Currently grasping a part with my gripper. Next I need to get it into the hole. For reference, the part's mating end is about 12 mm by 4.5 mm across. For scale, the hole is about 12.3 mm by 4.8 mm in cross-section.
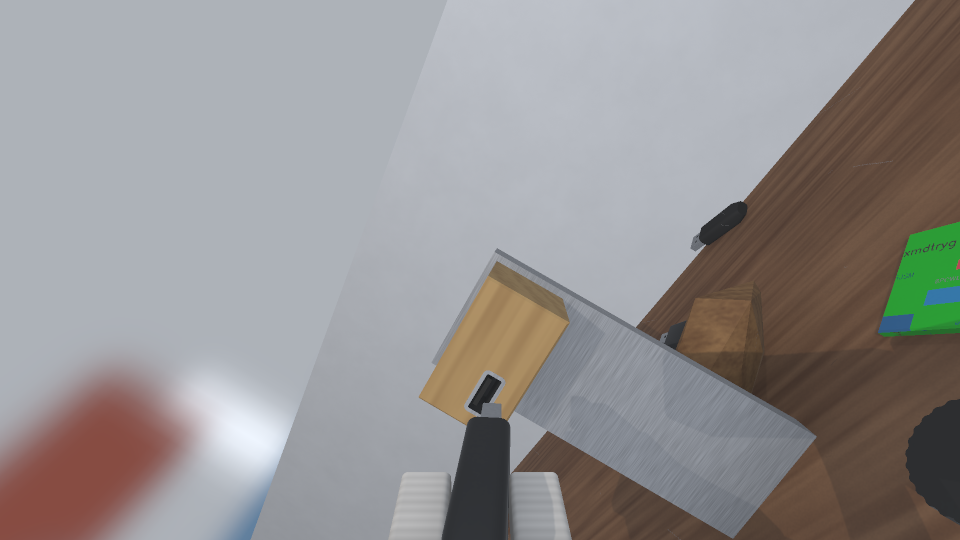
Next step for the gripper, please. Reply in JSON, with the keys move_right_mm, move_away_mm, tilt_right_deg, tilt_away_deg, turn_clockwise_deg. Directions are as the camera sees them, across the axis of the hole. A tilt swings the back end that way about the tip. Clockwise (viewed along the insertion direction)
{"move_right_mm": -3.7, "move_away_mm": 3.0, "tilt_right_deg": -2, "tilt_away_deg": -1, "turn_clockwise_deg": 29}
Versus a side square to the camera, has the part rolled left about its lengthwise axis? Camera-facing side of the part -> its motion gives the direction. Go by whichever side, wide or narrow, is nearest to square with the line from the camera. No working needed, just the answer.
yes
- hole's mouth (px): (484, 394)
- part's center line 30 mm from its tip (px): (481, 516)
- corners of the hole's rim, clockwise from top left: (487, 373), (502, 381), (481, 415), (467, 406)
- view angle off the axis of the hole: 26°
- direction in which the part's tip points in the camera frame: [0.09, -0.18, 0.98]
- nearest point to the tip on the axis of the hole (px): (475, 432)
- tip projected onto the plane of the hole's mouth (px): (498, 388)
